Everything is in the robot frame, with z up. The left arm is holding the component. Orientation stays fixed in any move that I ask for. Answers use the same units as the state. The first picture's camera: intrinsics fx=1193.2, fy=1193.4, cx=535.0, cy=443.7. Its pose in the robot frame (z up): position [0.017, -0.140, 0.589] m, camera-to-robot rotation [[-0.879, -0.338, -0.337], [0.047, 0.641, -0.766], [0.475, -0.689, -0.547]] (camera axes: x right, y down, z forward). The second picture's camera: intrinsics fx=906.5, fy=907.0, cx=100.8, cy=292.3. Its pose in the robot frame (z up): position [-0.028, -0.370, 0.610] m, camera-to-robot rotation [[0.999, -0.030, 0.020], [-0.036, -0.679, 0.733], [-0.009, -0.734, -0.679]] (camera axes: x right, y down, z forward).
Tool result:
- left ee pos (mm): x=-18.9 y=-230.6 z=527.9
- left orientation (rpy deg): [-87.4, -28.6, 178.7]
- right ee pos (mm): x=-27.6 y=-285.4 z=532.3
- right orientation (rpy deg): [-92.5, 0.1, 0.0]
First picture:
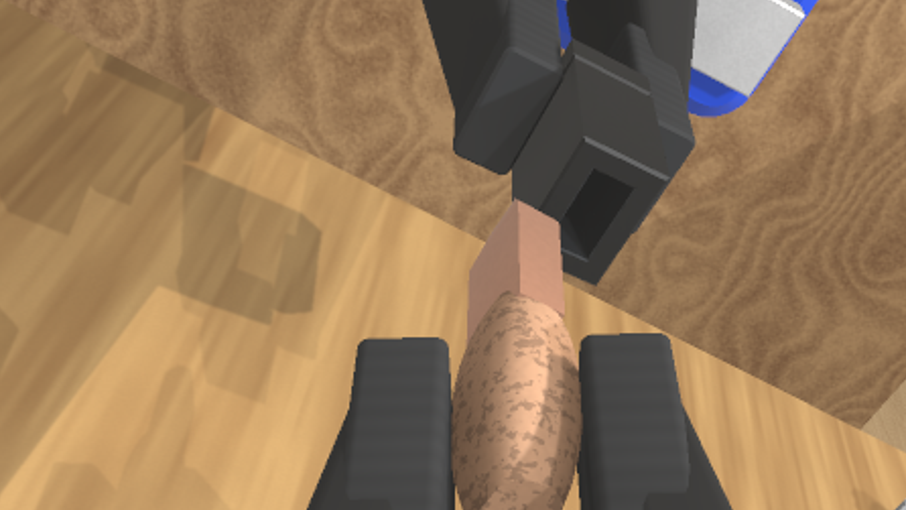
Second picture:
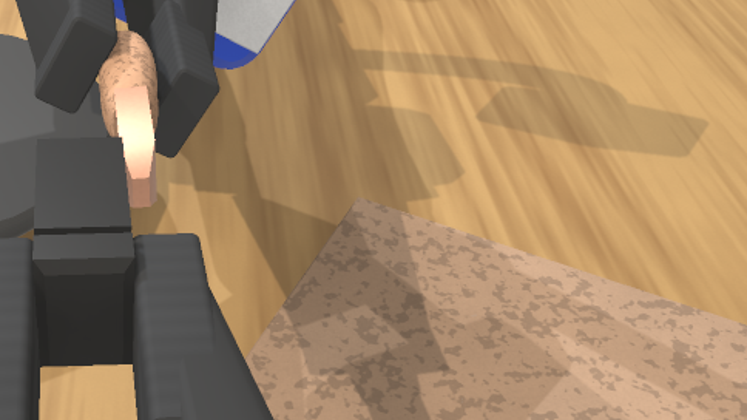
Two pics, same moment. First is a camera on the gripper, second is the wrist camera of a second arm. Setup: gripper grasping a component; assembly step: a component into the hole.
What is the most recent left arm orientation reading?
[-87.4, -28.6, 178.7]
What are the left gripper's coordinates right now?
x=-18.9 y=-230.6 z=527.9
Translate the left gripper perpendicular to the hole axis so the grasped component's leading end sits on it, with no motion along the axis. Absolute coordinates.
x=-27.7 y=-230.5 z=530.9
